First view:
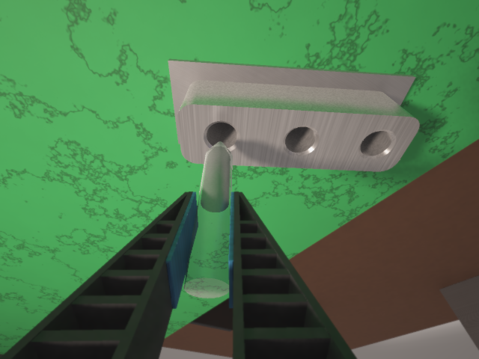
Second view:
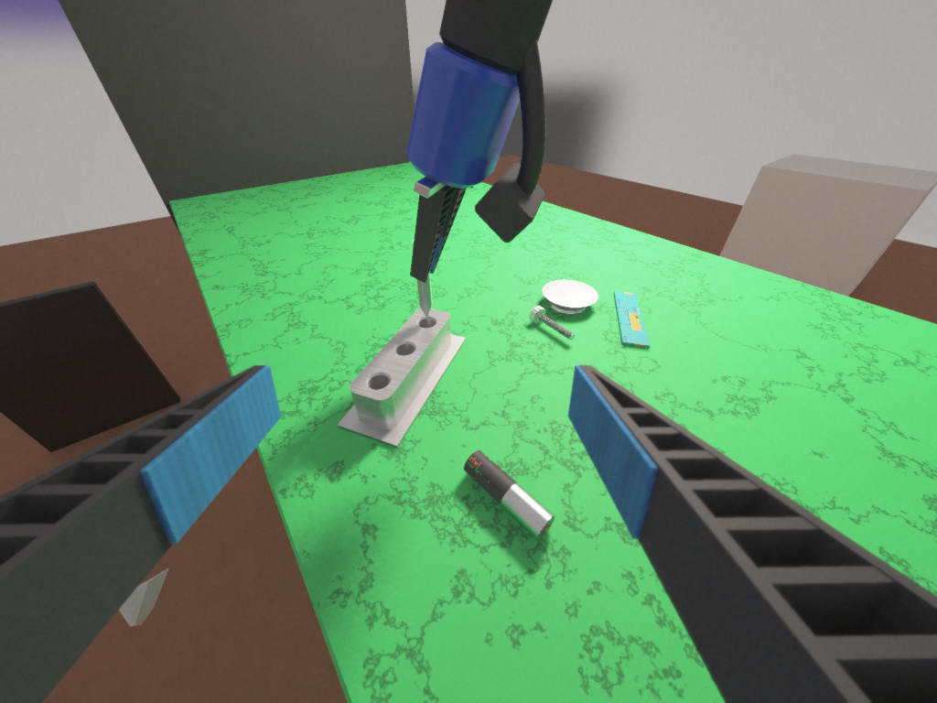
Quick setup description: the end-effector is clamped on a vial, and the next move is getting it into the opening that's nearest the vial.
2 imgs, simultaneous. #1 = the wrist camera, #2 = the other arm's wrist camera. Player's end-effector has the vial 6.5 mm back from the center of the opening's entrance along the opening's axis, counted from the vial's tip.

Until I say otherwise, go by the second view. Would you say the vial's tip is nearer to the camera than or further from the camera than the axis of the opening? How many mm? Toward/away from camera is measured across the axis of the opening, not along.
0.5 mm further
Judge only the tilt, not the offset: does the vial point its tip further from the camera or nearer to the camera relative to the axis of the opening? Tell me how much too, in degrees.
0°
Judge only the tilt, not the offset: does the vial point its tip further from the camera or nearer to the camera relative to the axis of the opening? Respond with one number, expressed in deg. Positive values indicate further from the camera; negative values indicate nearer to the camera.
0
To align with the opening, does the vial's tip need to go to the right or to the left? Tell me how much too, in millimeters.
0.3 mm left
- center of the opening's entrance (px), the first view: (221, 137)
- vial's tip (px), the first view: (220, 144)
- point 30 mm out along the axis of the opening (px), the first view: (218, 173)
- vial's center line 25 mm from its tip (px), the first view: (217, 175)
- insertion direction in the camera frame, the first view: [-0.01, -0.66, 0.75]
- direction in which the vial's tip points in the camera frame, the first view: [-0.01, -0.66, 0.75]
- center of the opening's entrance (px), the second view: (426, 321)
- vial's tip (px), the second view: (426, 316)
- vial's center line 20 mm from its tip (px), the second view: (424, 297)
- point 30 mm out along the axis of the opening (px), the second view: (424, 294)
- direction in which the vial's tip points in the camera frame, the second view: [0.01, 0.78, 0.62]
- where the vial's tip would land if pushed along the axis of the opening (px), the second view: (427, 321)
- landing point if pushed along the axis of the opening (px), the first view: (220, 137)
